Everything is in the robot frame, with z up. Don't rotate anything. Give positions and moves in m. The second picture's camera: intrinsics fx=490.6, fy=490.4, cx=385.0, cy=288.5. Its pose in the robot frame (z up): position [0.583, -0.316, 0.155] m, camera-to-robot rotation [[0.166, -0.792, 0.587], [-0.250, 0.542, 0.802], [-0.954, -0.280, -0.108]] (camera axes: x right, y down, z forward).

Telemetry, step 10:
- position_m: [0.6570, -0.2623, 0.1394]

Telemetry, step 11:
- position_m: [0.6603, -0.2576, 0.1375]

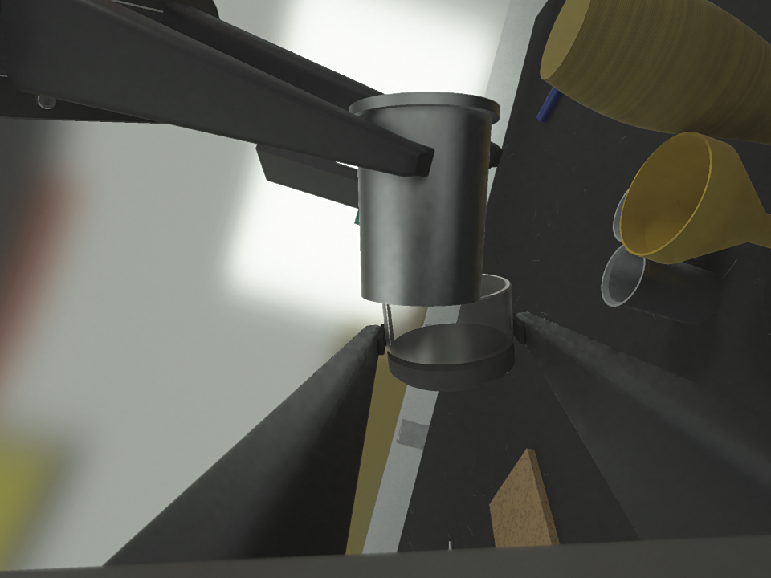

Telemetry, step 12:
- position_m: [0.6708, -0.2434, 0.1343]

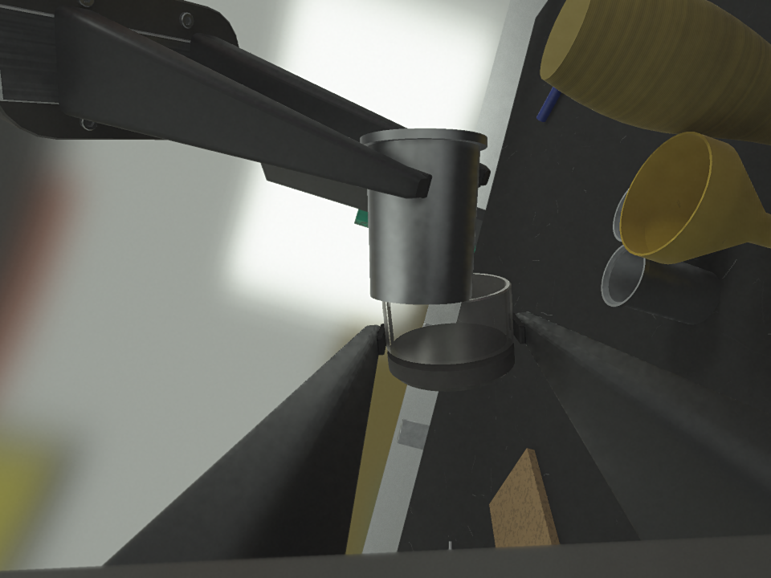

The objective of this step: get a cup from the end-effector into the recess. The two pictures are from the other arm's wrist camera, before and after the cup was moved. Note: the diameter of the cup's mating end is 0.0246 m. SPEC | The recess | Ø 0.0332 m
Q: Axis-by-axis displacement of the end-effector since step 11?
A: [0.0105, 0.0142, -0.0032]

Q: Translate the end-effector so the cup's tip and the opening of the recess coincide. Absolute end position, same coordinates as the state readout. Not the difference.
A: [0.6837, -0.2334, 0.1256]
